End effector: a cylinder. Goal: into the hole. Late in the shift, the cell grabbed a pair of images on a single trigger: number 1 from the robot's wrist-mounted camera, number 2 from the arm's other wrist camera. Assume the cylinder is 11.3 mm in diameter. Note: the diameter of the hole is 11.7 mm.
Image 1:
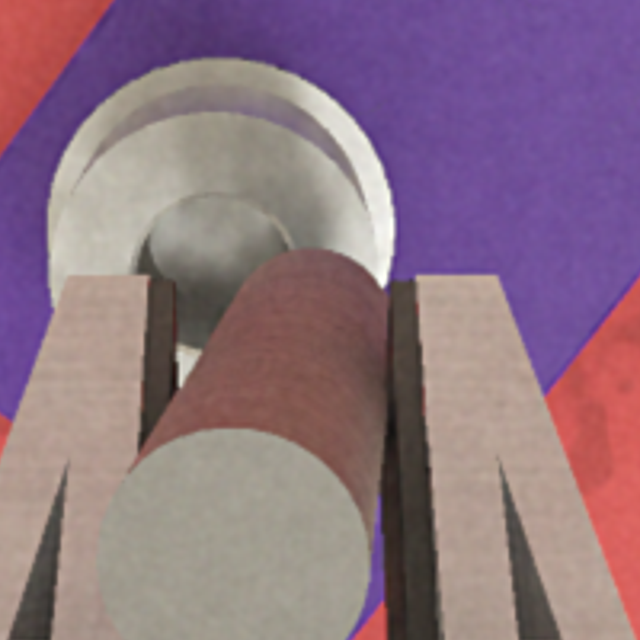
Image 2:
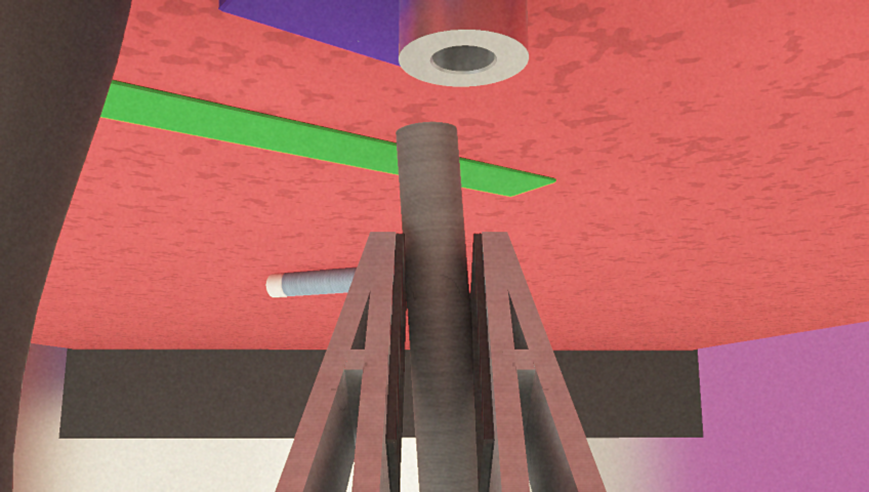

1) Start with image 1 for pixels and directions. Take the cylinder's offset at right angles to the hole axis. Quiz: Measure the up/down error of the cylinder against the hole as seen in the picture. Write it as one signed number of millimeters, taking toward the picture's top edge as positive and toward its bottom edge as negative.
-1.0 mm
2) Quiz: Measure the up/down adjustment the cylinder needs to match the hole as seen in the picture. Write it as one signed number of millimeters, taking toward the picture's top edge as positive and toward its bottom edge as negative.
+1.0 mm
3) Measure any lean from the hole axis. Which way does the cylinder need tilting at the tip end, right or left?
Left
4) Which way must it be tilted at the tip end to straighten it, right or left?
left
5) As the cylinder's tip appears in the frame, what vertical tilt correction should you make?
Tip tilted up
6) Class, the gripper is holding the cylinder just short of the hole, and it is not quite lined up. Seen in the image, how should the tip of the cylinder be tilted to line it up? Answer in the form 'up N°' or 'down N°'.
up 3°
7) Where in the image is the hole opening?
(214, 276)
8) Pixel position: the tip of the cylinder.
(312, 330)
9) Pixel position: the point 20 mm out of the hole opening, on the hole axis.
(208, 333)
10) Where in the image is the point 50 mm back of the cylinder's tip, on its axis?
(257, 489)
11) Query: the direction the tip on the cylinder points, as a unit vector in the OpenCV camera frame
[0.07, -0.15, 0.99]
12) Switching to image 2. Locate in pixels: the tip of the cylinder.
(426, 131)
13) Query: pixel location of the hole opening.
(463, 60)
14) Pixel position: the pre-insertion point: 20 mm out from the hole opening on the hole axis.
(464, 162)
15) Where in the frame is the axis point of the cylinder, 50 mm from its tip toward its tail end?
(445, 408)
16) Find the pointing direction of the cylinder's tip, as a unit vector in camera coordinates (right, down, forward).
[-0.07, -0.99, 0.14]
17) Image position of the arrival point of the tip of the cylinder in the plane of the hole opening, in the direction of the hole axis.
(426, 58)
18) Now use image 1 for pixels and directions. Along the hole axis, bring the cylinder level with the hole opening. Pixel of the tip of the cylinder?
(308, 289)
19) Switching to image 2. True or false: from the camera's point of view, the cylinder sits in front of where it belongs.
True
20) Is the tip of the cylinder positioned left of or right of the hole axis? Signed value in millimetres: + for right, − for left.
-6.9
